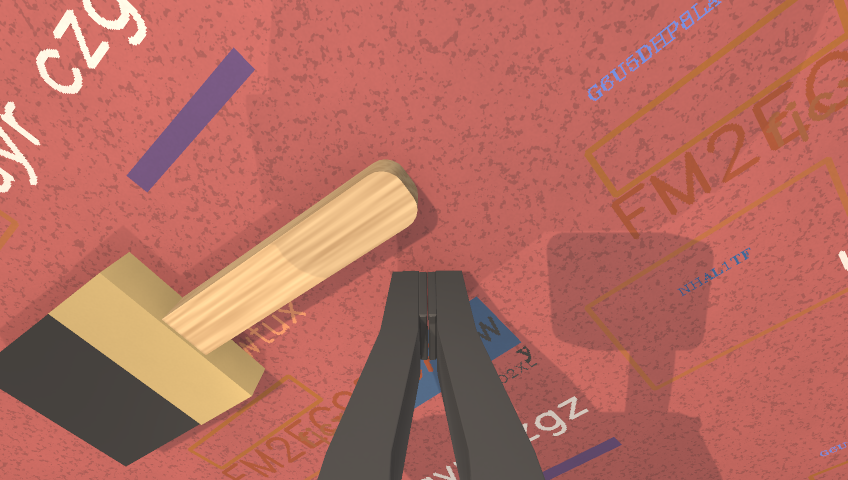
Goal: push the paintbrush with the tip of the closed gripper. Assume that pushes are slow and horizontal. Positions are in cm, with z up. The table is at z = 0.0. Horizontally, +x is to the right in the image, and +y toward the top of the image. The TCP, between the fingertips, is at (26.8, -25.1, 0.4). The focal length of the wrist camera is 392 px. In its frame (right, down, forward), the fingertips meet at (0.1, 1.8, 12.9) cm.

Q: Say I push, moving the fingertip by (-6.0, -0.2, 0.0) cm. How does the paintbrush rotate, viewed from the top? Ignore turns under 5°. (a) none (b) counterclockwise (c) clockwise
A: b

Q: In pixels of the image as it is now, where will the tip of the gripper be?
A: (245, 300)

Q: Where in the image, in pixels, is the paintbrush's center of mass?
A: (175, 338)

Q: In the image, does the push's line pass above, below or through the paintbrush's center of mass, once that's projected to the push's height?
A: Above it
